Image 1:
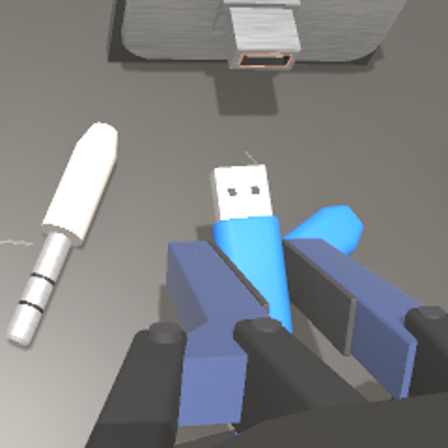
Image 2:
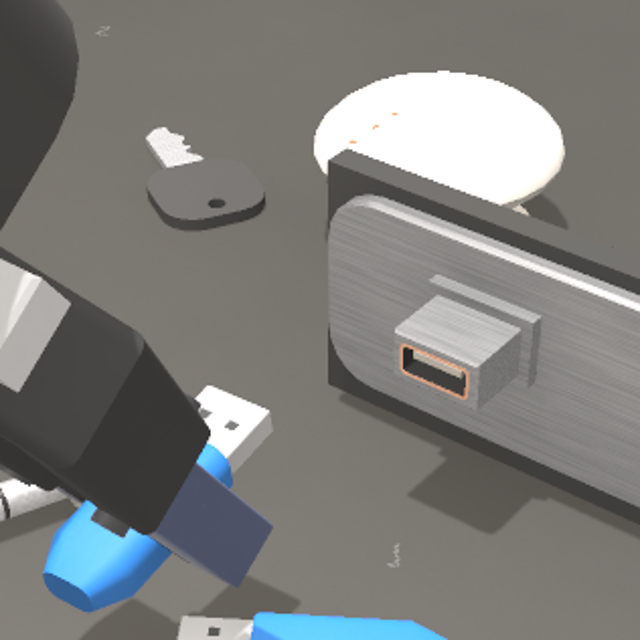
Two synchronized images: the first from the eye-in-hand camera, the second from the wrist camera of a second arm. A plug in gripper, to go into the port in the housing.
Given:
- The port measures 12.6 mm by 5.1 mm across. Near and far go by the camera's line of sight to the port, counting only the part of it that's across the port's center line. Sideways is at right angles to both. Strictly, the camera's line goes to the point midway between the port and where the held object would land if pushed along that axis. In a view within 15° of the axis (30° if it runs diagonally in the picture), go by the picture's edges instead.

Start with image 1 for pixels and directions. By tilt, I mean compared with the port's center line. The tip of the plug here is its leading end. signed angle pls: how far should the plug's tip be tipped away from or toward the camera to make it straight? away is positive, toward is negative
+9°
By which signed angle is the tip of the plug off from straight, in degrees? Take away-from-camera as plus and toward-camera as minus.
-9°
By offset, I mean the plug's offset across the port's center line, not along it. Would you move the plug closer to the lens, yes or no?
No
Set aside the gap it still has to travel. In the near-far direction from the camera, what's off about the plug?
It's too near the camera.
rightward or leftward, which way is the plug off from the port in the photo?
leftward
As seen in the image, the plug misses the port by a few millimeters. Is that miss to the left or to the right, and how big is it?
To the left, 10.9 mm
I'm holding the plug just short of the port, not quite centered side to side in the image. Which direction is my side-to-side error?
Leftward.
